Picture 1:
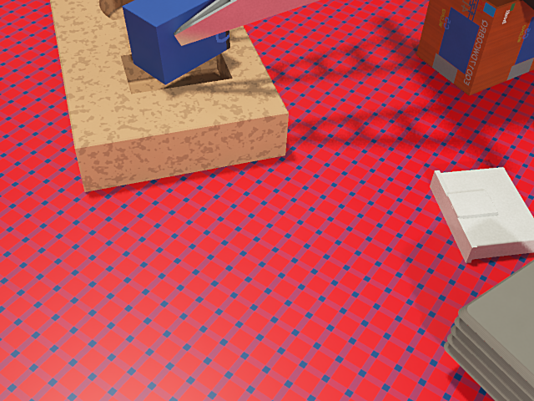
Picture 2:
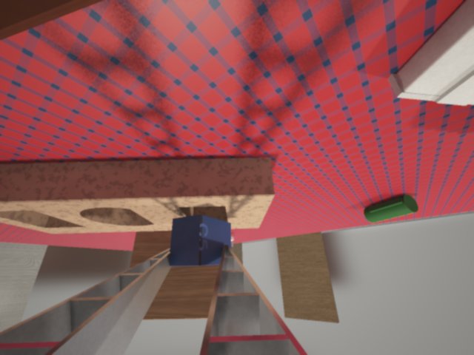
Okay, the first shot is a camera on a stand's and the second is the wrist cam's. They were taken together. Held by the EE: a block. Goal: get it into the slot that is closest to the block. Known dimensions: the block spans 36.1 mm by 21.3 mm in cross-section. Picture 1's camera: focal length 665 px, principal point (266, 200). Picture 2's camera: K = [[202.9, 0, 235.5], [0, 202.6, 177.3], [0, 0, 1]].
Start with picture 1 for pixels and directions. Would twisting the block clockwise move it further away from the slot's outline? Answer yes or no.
No

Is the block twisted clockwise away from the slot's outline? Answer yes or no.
No

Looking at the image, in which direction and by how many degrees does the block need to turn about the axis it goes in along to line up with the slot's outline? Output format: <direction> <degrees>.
clockwise 28

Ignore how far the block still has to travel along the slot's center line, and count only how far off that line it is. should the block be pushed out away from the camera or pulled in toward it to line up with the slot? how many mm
pulled in toward the camera, 2 mm

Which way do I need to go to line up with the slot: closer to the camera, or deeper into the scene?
Closer to the camera.

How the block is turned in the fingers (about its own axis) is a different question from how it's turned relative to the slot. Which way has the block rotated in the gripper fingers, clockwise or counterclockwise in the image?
Counterclockwise

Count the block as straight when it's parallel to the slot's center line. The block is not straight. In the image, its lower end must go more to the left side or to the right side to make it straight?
left

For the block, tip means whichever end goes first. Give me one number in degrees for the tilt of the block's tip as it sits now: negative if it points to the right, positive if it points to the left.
-3°

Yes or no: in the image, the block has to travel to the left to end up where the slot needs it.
Yes

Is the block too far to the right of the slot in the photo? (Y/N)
Y

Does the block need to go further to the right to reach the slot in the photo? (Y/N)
N
